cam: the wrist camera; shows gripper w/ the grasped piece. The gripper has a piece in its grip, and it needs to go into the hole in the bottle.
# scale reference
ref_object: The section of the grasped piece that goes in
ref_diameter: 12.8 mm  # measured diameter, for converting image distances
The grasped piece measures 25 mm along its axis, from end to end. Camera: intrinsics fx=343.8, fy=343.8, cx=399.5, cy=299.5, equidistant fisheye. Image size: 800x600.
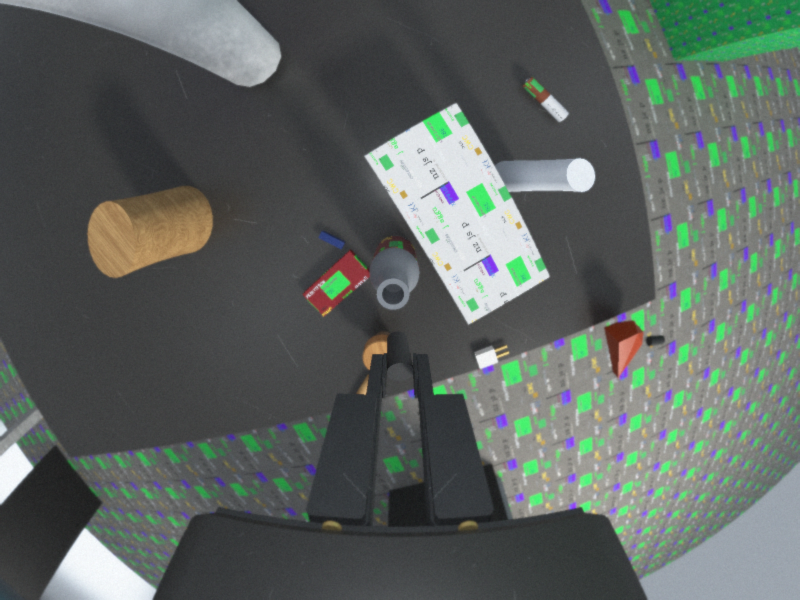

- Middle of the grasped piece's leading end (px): [397, 339]
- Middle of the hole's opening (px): [393, 294]
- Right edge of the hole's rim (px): [404, 294]
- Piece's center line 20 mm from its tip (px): [399, 365]
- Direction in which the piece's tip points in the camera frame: [-0.07, -0.58, 0.81]
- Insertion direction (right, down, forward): [0.00, -0.33, 0.94]
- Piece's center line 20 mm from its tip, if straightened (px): [397, 356]
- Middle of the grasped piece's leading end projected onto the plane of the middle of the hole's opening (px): [397, 319]
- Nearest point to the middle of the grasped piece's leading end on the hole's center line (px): [391, 311]
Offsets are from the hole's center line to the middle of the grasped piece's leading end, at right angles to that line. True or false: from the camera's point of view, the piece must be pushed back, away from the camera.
False
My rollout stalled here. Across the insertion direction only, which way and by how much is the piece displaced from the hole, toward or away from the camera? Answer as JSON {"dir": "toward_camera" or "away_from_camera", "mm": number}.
{"dir": "away_from_camera", "mm": 16.6}
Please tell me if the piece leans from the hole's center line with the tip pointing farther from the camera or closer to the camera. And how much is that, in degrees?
Closer, 16°
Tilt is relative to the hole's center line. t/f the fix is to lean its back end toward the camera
true
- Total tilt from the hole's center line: 17°
